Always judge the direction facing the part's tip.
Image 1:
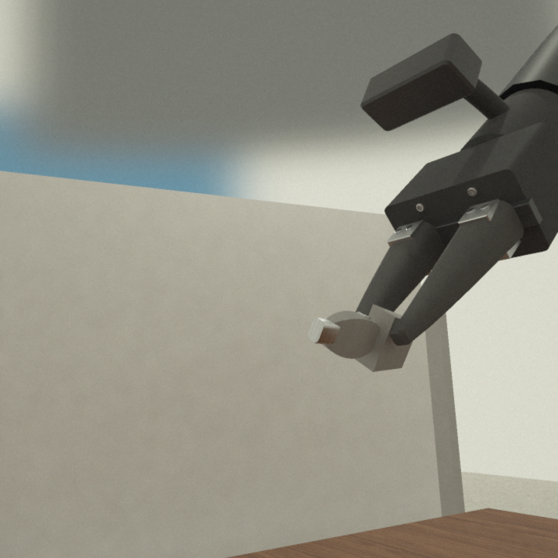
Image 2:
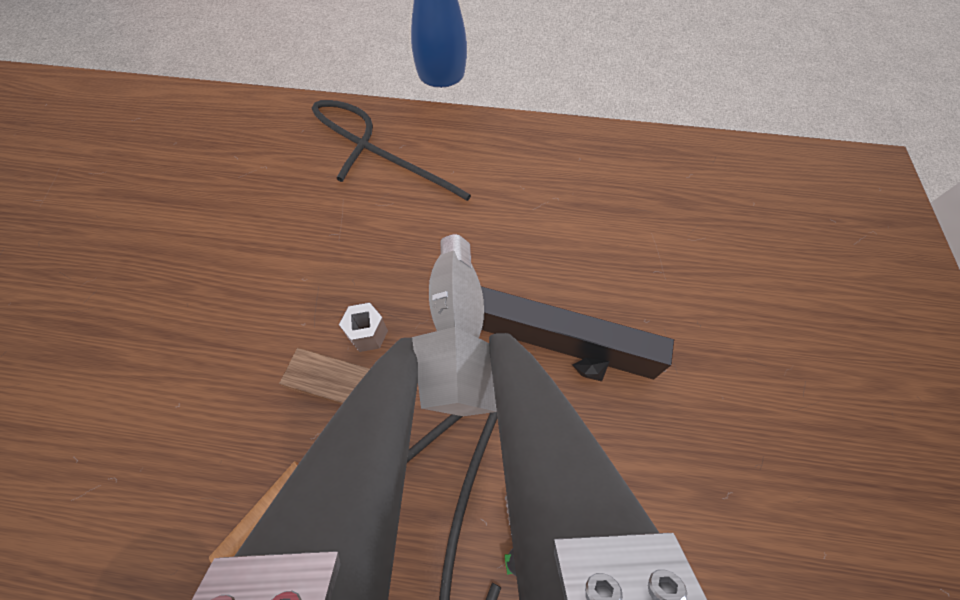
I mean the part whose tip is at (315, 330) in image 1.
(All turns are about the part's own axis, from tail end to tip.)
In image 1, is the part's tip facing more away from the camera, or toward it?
toward

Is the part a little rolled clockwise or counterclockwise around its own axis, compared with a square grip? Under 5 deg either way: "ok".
clockwise
